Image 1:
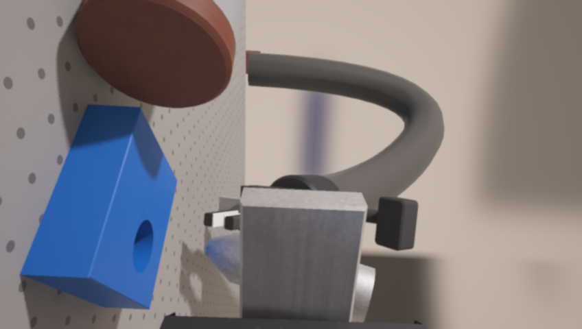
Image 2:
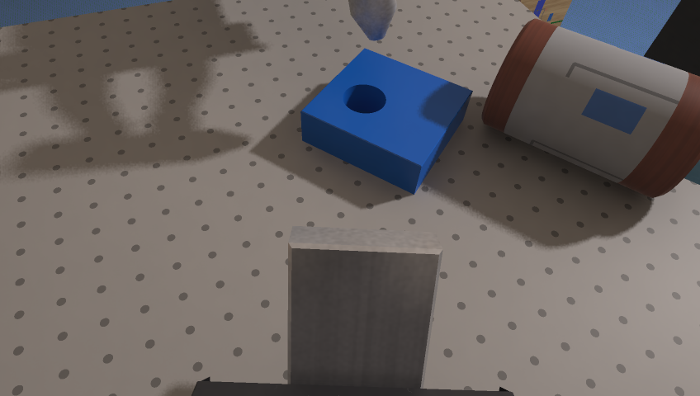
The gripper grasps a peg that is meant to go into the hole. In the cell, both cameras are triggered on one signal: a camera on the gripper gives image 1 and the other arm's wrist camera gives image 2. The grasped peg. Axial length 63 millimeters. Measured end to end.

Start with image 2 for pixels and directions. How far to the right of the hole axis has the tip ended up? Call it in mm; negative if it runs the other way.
3
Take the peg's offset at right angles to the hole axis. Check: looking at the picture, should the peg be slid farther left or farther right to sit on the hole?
Farther left
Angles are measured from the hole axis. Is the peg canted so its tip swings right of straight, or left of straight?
Right
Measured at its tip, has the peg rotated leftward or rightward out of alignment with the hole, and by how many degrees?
Rightward, 13°
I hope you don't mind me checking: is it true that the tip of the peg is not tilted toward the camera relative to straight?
No
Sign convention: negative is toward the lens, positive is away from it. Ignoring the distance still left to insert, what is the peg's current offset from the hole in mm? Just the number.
9
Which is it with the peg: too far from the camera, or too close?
Too far from the camera, 9 mm.
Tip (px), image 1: (209,245)
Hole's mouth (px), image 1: (143,246)
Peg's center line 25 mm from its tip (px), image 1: (269,265)
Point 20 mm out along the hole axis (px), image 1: (191,248)
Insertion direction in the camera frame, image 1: [-1.00, -0.05, -0.01]
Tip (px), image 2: (376,37)
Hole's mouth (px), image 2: (364,98)
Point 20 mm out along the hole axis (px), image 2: (367,65)
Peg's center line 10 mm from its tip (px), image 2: (374,15)
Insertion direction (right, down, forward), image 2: [-0.05, 0.60, 0.80]
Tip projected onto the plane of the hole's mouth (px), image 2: (371,87)
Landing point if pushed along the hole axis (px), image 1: (135,242)
